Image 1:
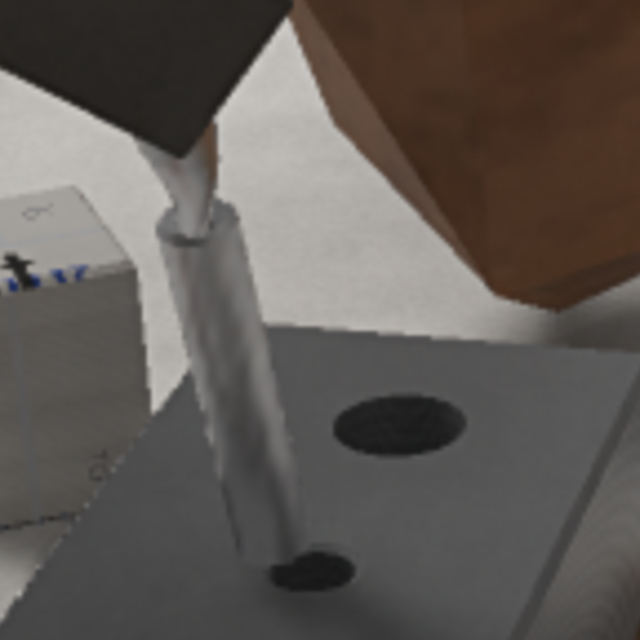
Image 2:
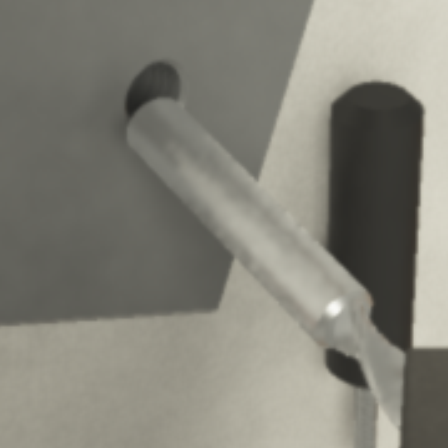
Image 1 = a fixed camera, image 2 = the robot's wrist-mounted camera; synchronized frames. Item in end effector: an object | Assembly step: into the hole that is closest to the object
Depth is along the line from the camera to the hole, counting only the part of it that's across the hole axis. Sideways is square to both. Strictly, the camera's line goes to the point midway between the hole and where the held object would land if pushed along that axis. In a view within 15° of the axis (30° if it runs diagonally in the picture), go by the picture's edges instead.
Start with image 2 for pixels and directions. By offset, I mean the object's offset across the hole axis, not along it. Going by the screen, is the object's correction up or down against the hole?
The correction is up on the screen.
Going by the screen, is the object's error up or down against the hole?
The error is down on the screen.
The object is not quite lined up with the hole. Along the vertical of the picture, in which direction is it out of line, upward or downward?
Downward
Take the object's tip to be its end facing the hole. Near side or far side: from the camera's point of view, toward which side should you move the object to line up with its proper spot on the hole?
Far side
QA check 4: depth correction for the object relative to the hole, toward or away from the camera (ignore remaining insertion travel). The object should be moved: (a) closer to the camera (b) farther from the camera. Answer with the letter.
b
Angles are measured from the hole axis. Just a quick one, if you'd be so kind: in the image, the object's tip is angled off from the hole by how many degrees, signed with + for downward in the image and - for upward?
-13°
